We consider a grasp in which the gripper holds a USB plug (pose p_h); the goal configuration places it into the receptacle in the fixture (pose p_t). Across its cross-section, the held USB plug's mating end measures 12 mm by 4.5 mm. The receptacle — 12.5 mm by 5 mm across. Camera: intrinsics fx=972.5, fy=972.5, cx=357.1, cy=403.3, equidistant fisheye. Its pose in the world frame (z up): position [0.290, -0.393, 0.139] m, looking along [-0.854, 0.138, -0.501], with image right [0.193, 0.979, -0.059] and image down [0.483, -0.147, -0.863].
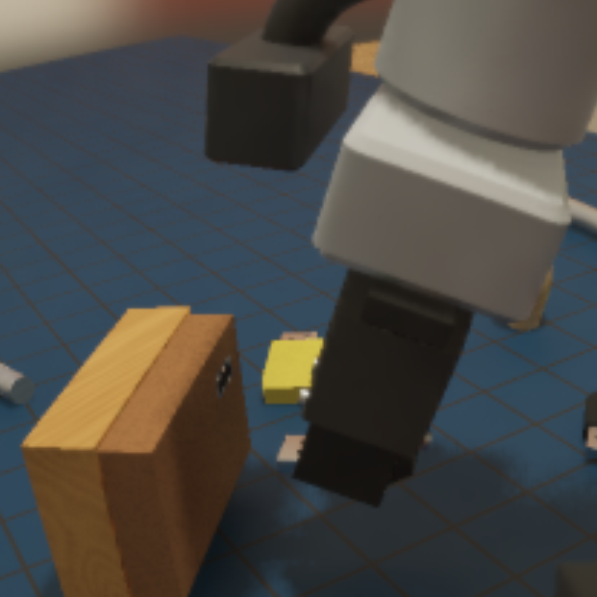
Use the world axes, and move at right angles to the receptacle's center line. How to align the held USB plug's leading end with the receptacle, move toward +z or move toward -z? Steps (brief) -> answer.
Move toward the bottom of the picture ≈ -20.4 mm, along [0.49, -0.17, -0.85]
Move further from the camera ≈ 7.8 mm, along [-0.81, 0.29, -0.52]
z: -20.4 × -0.85 + 7.8 × -0.52 = 13.3 mm
=> +z
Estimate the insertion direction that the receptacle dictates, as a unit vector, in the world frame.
[-0.34, -0.94, 0.00]
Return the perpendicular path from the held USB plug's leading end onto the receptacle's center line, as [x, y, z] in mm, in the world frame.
[-16.3, 5.8, 13.4]
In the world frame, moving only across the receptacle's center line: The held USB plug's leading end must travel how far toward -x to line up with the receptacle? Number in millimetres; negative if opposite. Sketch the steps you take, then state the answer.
Move toward the bottom of the picture ≈ -20.4 mm, along [0.49, -0.17, -0.85]
Move further from the camera ≈ 7.8 mm, along [-0.81, 0.29, -0.52]
x: -20.4 × 0.49 + 7.8 × -0.81 = -16.3 mm
=> 16.3
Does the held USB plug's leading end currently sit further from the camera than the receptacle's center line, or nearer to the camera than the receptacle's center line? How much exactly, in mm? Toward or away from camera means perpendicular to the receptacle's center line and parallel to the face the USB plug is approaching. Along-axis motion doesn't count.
Can't tell exactly from this view: somewhere between 14.0 mm nearer and 2.0 mm nearer. I'd look again from closer, or from another side.
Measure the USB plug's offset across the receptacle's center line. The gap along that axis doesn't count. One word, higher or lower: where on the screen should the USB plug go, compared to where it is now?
higher
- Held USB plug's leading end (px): x=282, y=453
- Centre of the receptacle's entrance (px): x=224, y=376
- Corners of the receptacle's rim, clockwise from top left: x=229, y=358, x=231, y=373, x=219, y=395, x=217, y=379
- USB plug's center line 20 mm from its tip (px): x=356, y=456
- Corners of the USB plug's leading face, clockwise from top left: x=286, y=434, x=288, y=448, x=278, y=472, x=276, y=458
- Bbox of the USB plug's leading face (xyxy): [276, 434, 288, 472]
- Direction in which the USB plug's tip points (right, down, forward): [-0.99, -0.03, 0.17]
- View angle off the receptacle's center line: 73°
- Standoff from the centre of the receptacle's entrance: 19.1 mm
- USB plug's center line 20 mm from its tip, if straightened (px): x=356, y=455
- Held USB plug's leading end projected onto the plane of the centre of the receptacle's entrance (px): x=213, y=450
